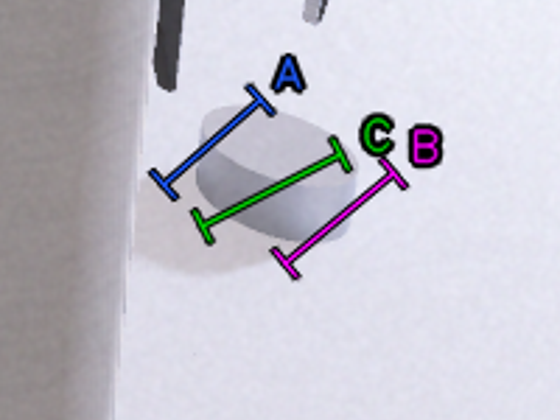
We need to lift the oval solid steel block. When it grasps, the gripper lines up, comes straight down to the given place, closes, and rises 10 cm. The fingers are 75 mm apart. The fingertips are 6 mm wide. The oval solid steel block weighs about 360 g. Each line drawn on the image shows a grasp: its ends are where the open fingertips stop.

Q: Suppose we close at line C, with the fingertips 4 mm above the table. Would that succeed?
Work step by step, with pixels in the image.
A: Open fingertips: (202, 226) and (340, 154)
Way in: clear.
The fingers overlap it by 18 mm from their tips.
Width at the pads: 41 mm
Once gripped, the pads press on it head-on.
Weight: about 360 g
Center of mass: (275, 172), 0 mm horizontally from the middle of where it's gripped
The pads can hold that.
Answer: Yes.
